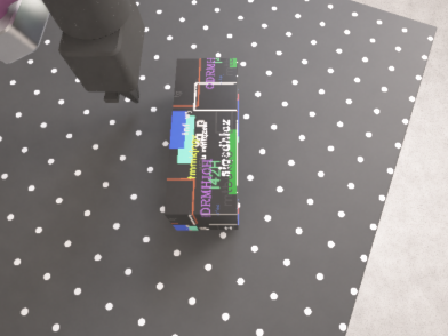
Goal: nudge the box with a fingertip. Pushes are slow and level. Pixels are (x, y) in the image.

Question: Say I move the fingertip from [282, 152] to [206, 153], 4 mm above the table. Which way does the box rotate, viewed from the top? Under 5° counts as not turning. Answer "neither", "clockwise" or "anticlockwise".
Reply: neither
